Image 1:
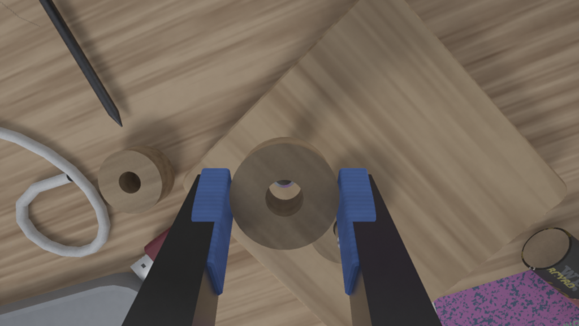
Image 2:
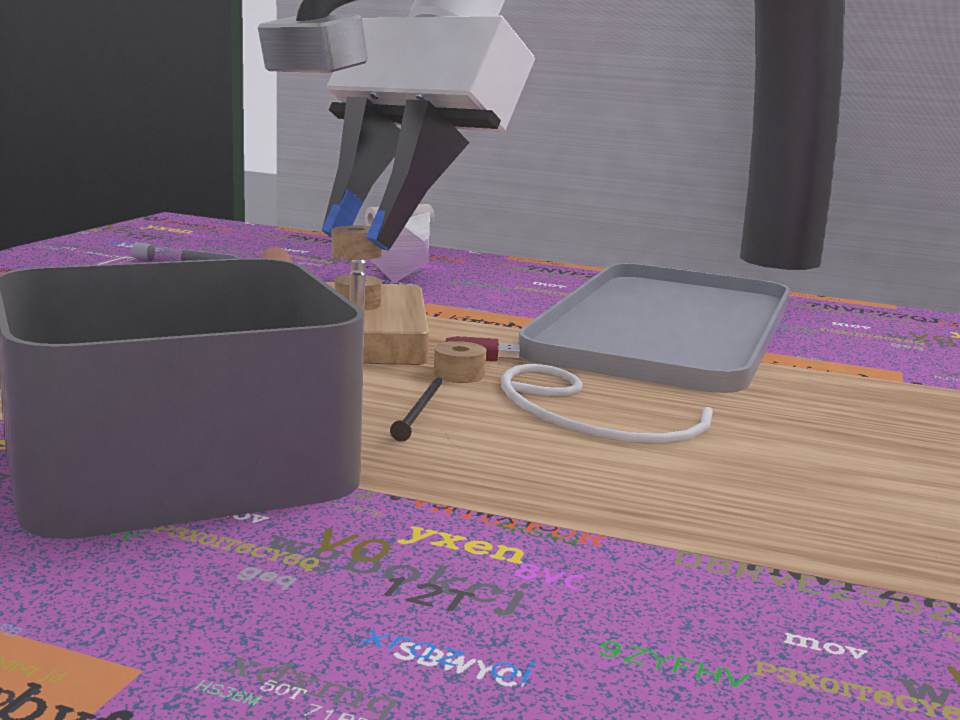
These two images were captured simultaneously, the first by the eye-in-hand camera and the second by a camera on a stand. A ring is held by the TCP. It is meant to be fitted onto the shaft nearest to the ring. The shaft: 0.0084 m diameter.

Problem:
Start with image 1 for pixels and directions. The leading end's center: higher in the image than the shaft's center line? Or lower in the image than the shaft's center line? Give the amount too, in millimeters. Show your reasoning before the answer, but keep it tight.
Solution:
Leading end at [285, 183], shaft at [283, 175]
Gap along the axis ≈ 8.6 mm
Pushed straight on, it lands at [286, 177]
Its miss has a component of 1.2 px down in the image
Scale that way ≈ 3.15 px/mm
Offset = 1.2 / 3.15 = 0.4 mm
Final answer: Lower, 0.4 mm
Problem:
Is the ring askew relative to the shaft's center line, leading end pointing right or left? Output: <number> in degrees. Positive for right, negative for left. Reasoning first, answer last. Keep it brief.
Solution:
Leading end at [285, 183]
10 mm back along its center line: [284, 193]
If it were straight, that would be at [282, 193]
The difference has a component of 2.0 px right
At about 3.89 px/mm, that's 2.0 / 3.89 = 0.5 mm
Its tail end leans asin(0.5 / 10) = 3° that way, so its leading end points left
Final answer: -3
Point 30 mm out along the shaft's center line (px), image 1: [274, 205]
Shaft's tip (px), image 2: [357, 271]
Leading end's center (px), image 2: [357, 255]
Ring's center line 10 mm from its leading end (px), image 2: [357, 237]
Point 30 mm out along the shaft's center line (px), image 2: [358, 216]
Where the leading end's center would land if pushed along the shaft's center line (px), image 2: [357, 271]
